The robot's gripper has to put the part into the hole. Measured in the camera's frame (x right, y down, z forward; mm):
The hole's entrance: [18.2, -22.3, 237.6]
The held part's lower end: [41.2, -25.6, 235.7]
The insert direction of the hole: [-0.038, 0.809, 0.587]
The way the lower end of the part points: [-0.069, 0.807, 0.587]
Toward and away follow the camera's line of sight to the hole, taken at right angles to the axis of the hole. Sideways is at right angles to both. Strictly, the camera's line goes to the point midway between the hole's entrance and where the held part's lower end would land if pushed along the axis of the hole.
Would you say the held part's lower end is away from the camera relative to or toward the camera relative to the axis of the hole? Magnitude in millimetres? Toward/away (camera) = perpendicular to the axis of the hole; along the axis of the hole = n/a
away, 4.1 mm

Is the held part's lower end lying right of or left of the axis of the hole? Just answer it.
right

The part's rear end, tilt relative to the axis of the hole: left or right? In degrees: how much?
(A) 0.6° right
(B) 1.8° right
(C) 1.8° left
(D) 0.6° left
B
